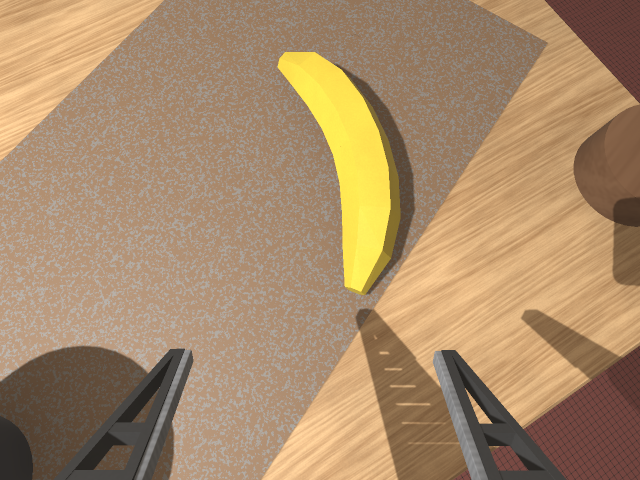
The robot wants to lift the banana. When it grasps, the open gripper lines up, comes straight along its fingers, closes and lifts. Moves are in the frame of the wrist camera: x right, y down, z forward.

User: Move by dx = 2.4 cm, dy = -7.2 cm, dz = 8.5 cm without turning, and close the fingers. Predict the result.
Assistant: The fingers miss it, and close on air.

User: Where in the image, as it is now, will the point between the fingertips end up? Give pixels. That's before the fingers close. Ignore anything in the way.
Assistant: (365, 156)

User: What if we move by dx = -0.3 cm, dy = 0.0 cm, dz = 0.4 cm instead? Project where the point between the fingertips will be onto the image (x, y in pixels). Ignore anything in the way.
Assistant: (302, 350)

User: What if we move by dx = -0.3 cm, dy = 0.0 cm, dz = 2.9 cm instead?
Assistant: (307, 331)

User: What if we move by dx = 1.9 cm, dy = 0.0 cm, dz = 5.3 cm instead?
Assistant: (362, 317)

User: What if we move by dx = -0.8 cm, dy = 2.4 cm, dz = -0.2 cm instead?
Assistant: (281, 445)
